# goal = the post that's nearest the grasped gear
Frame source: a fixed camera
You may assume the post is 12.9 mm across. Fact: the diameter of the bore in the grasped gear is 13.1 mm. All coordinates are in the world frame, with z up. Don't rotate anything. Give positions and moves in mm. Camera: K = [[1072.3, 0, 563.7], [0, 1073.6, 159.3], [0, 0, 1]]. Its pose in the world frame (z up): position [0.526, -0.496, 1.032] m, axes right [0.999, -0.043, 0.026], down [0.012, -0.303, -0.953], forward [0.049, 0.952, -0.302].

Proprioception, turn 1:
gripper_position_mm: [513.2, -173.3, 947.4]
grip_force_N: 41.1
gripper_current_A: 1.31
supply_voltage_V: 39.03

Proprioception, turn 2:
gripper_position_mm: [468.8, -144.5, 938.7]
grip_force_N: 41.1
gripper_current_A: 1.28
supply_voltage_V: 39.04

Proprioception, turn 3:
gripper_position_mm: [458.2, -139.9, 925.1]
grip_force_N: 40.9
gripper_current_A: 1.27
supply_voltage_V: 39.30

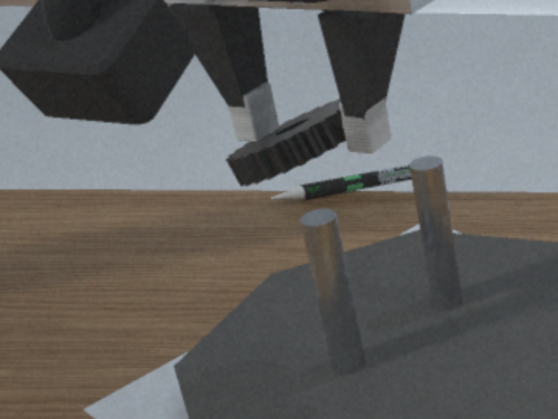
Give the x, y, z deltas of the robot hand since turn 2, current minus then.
[-10.6, 4.6, -13.6]
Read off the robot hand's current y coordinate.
-139.9
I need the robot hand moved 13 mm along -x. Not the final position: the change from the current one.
[-13.0, 0.0, 0.0]
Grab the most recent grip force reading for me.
40.9 N
